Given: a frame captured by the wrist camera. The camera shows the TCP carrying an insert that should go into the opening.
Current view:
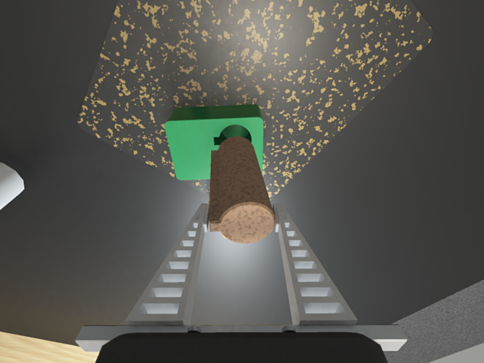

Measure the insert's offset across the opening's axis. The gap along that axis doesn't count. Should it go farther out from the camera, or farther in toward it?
Farther out from the camera, 5.0 mm.
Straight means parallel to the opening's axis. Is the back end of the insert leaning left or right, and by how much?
Right, 4°
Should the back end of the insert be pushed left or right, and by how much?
Left, 4°
